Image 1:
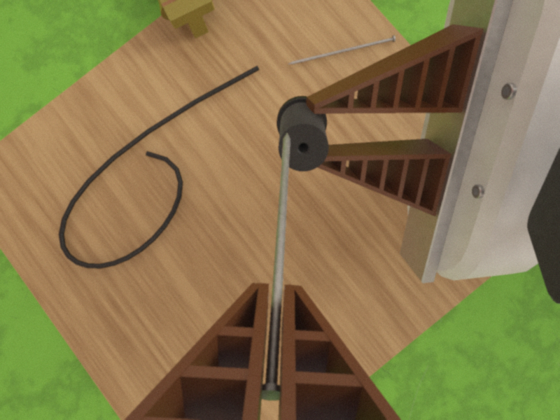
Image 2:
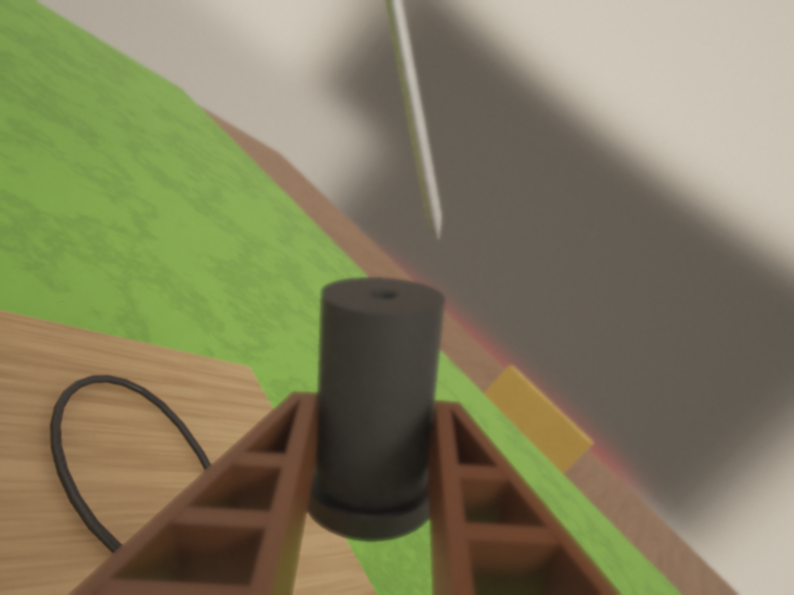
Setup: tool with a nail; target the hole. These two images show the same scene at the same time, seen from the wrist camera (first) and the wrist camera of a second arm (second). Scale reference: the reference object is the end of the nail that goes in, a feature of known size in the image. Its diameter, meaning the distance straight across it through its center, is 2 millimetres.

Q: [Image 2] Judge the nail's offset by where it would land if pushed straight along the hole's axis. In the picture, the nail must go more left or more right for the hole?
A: More left

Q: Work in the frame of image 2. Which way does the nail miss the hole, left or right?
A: right

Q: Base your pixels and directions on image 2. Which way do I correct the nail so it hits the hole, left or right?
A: left

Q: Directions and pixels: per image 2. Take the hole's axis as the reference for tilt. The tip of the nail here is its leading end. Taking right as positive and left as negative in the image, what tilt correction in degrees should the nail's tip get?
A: -15.7°

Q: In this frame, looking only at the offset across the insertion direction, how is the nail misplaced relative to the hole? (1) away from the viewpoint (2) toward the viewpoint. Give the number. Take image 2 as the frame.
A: 1
